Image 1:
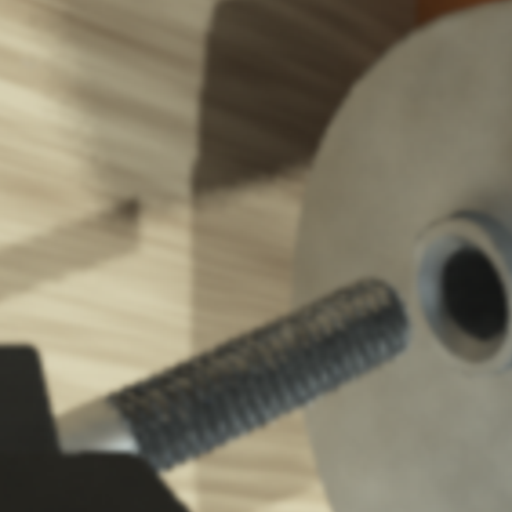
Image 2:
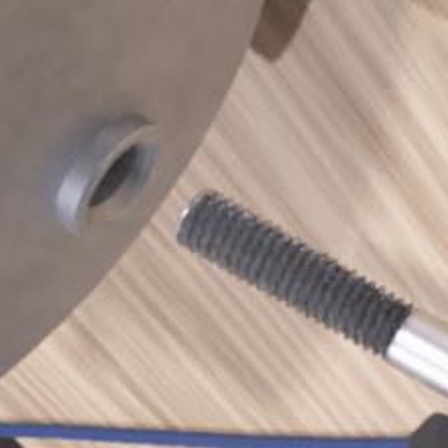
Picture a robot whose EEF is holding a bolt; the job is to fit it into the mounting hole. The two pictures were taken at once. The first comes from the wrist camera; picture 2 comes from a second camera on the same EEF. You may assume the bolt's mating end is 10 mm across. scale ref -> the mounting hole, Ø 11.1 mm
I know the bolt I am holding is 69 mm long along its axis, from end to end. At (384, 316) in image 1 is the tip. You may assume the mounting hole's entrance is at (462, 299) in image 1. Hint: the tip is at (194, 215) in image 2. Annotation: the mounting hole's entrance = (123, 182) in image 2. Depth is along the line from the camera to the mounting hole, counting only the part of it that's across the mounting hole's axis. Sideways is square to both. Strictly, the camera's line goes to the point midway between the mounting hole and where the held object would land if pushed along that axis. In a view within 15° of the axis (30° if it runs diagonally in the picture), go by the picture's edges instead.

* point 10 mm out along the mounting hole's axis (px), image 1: (398, 326)
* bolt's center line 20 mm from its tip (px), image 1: (239, 386)
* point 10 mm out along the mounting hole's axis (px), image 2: (184, 220)
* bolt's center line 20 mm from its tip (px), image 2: (314, 283)
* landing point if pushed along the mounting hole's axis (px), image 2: (133, 176)
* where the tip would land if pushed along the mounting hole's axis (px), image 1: (449, 289)
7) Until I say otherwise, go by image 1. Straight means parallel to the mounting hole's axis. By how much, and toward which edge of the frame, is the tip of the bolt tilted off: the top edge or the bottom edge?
4.1° toward the top edge
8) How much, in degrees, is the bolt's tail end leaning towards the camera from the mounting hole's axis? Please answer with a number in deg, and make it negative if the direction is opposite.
-2.2
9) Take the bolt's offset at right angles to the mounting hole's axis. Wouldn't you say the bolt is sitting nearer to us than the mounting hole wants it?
No
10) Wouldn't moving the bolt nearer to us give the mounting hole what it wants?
Yes
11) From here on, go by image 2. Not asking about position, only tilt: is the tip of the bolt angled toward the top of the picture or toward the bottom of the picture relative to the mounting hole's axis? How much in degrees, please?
2.2 deg down
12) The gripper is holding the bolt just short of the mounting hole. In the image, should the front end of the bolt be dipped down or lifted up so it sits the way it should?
up
